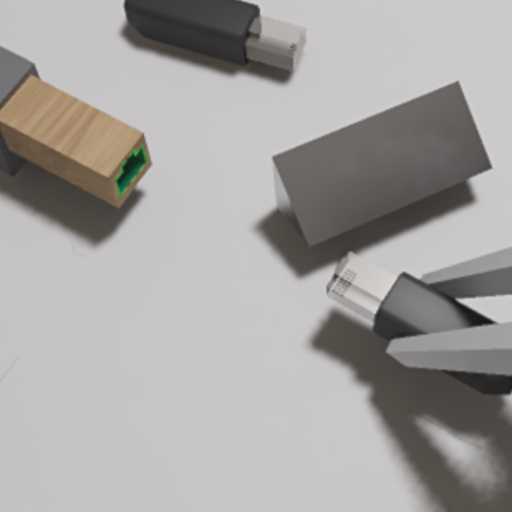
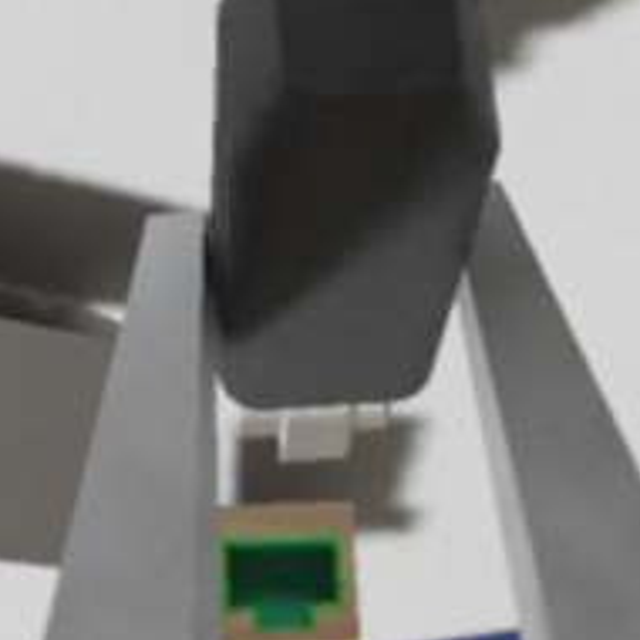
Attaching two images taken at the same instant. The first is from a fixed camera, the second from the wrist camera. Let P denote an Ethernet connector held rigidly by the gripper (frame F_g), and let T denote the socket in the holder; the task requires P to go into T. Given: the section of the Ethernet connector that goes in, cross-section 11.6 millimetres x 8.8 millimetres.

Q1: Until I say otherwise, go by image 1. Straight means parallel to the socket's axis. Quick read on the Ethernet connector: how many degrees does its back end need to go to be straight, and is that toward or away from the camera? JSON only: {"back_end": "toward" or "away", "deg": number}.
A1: {"back_end": "toward", "deg": 2}

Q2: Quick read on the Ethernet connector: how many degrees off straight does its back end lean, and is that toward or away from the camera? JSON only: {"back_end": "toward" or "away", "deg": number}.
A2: {"back_end": "away", "deg": 2}

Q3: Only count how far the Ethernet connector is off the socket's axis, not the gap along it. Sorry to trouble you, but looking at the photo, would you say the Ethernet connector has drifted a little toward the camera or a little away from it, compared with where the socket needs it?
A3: toward

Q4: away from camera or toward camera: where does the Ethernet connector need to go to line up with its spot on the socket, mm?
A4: away from camera, 1 mm

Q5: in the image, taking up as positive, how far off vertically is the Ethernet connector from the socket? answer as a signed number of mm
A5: +1 mm

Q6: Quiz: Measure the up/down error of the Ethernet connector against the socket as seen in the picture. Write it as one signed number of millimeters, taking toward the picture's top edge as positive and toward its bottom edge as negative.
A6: +1 mm

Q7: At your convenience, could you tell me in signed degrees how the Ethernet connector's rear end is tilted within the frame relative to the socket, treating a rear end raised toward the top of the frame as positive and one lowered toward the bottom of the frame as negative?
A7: -2°

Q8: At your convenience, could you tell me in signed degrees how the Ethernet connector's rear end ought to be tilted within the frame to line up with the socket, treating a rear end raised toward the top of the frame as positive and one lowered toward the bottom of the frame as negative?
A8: +2°

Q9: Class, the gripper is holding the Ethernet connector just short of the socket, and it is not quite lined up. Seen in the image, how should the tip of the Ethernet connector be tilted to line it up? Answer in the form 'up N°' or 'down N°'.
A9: down 2°
